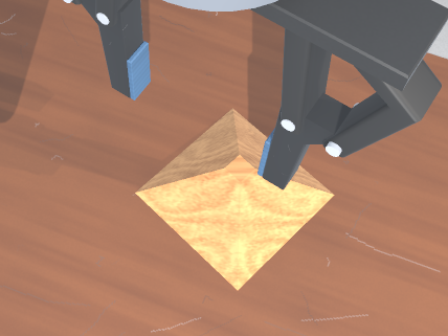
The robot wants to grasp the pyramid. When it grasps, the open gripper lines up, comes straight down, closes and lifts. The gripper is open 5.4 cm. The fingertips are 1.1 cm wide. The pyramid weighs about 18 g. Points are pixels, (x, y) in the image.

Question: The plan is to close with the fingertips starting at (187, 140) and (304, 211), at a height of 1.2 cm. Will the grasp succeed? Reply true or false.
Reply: false
